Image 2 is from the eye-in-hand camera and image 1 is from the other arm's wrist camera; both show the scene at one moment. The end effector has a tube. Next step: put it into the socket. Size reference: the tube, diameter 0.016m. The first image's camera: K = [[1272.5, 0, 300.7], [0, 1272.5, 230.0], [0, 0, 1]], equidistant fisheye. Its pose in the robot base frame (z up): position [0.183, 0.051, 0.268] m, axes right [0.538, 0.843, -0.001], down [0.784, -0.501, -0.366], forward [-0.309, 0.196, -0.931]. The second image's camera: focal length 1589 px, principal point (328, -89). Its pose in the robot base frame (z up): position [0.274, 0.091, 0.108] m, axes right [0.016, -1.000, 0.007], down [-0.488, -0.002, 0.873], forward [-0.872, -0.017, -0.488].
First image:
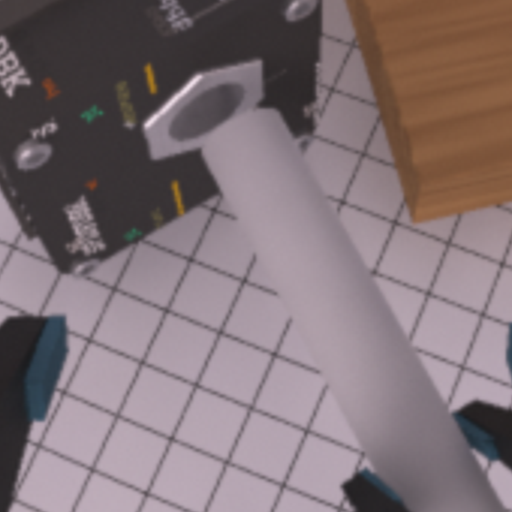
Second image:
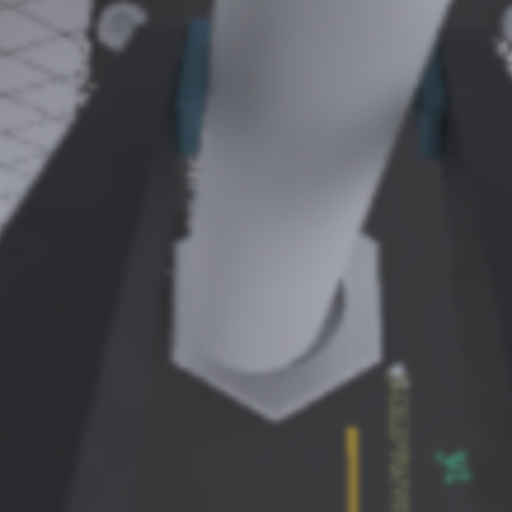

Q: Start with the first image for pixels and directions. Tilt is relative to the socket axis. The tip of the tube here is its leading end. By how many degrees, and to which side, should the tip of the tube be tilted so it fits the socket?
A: 4.9° to the left
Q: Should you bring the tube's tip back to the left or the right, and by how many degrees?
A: The left, 4.9°
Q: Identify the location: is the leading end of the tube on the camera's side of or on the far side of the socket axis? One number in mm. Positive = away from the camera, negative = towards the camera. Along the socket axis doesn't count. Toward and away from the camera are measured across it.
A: -2.3
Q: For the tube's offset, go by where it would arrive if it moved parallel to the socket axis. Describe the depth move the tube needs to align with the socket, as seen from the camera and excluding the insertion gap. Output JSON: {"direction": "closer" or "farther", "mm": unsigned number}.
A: {"direction": "farther", "mm": 2.3}
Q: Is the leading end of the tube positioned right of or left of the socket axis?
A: Right
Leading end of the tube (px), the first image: (241, 134)
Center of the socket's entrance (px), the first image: (207, 112)
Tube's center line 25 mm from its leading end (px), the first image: (304, 248)
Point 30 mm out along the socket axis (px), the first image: (293, 238)
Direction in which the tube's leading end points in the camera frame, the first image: [-0.46, -0.82, 0.33]
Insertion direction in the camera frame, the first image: [-0.54, -0.78, 0.31]
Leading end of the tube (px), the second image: (255, 302)
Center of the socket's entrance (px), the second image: (276, 298)
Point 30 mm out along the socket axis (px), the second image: (273, 220)
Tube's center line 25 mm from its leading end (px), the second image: (271, 236)
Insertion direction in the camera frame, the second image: [-0.02, 0.49, 0.87]
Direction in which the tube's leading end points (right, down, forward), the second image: [-0.10, 0.48, 0.87]
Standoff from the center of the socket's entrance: 8.7 mm
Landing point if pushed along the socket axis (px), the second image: (257, 322)
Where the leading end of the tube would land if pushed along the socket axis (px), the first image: (216, 99)
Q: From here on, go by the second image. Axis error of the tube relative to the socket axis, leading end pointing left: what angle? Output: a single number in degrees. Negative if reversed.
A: 5.0
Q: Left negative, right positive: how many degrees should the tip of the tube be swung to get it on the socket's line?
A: 5.0°
